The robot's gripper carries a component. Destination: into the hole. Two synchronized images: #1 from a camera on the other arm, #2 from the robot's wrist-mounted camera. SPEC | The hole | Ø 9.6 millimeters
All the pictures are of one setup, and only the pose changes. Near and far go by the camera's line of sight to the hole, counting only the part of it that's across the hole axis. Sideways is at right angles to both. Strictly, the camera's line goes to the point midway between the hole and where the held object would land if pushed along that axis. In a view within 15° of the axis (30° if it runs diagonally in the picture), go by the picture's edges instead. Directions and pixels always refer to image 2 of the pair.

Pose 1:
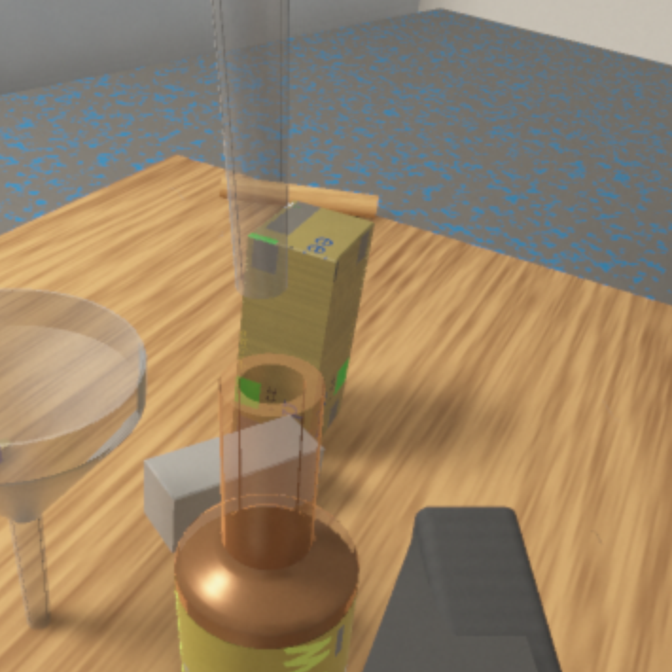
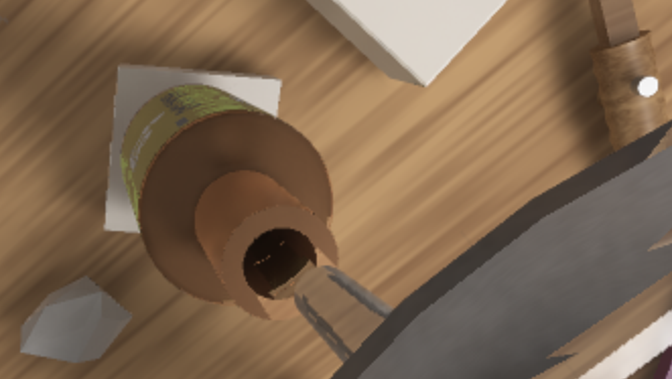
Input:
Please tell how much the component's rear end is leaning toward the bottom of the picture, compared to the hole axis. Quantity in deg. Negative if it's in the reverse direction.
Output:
0

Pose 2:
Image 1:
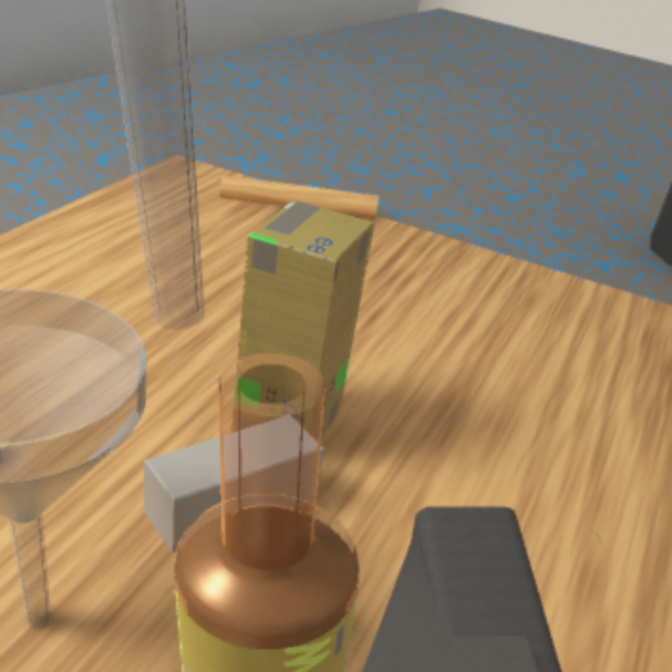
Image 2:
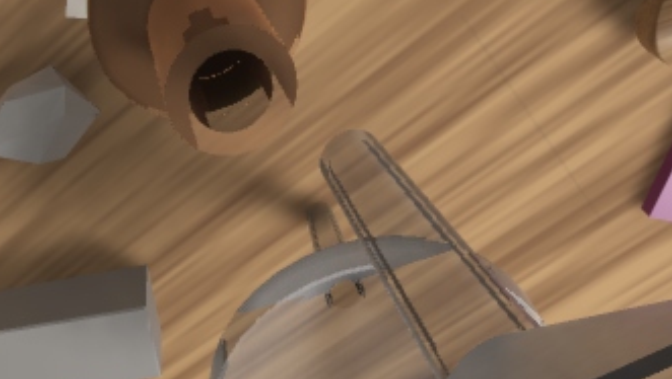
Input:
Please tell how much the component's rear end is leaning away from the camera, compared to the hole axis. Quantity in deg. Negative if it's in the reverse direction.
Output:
2

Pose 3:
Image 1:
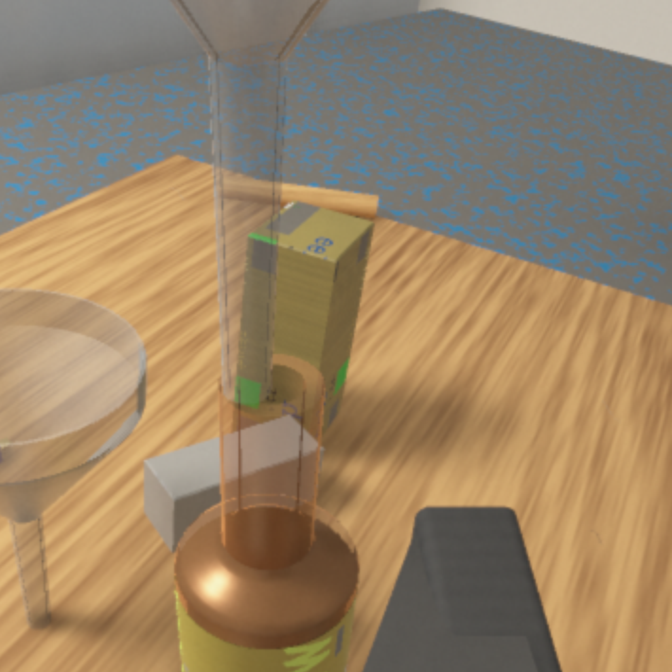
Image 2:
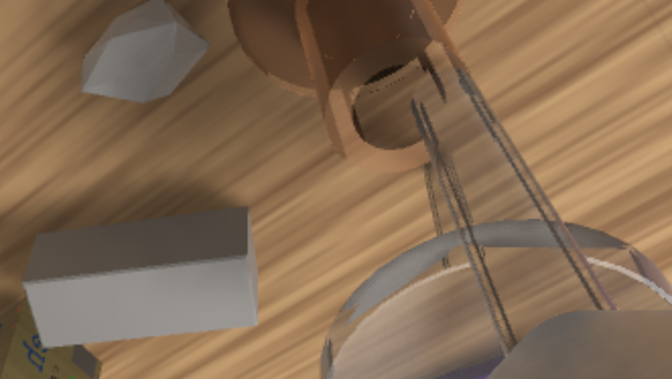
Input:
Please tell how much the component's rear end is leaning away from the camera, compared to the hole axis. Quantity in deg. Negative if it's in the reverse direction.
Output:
0
